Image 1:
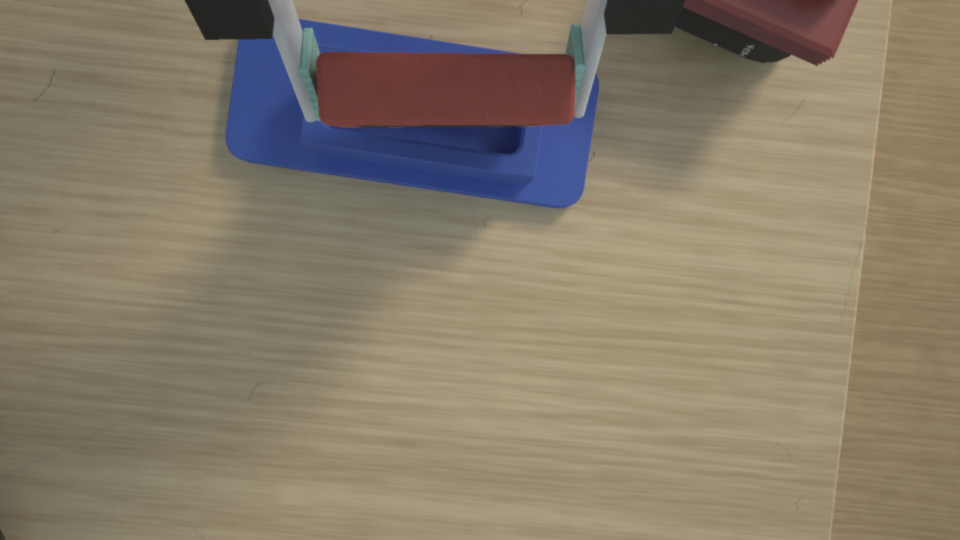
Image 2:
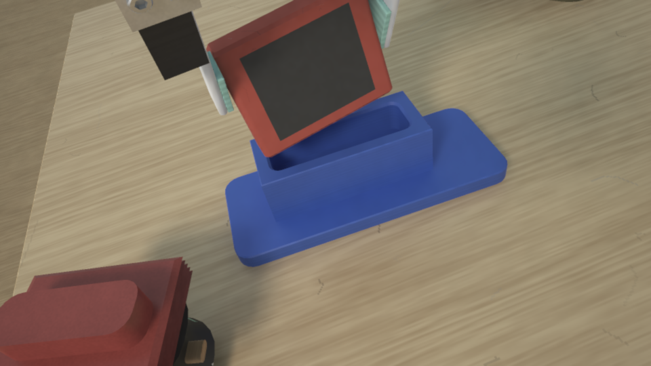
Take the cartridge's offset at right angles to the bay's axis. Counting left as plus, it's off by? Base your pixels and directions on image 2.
3 mm
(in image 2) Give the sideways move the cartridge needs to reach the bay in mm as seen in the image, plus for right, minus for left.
+3 mm
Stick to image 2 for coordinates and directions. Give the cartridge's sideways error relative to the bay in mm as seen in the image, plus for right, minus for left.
-3 mm
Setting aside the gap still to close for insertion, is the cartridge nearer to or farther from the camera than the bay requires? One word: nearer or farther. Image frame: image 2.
nearer
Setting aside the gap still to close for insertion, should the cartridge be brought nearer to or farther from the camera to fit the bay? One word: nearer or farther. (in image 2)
farther
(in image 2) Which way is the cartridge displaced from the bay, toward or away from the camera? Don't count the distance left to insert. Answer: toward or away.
toward
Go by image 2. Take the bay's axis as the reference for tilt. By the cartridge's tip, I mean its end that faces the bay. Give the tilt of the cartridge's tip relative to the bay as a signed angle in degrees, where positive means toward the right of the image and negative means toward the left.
+8.3°
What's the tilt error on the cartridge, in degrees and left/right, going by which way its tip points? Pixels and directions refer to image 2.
8.3° right
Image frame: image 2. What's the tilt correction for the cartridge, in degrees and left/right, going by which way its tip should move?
8.3° left
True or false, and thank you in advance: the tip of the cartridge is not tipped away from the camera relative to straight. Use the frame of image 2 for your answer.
True
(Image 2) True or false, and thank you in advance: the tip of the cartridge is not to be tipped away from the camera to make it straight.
False
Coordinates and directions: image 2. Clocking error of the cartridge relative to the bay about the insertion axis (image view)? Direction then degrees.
CCW 9.5 deg
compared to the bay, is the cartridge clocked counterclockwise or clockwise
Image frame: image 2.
counterclockwise
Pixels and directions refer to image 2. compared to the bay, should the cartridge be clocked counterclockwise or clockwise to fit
clockwise
